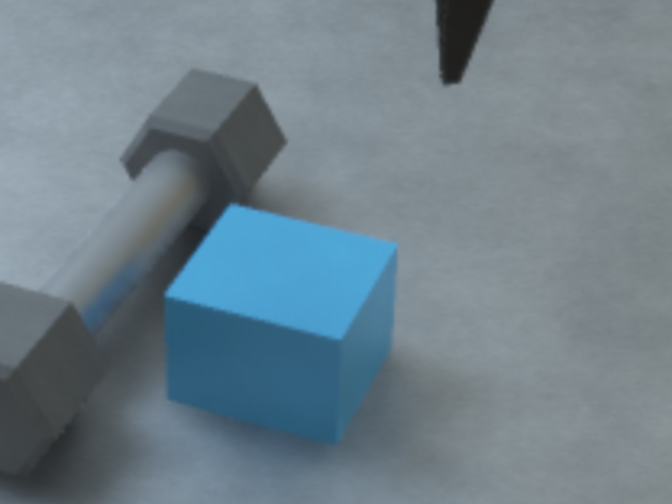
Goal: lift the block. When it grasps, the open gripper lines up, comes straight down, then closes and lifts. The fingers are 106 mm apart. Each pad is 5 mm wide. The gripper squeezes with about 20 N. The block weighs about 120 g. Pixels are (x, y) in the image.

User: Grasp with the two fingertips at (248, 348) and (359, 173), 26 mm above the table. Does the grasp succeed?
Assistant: No
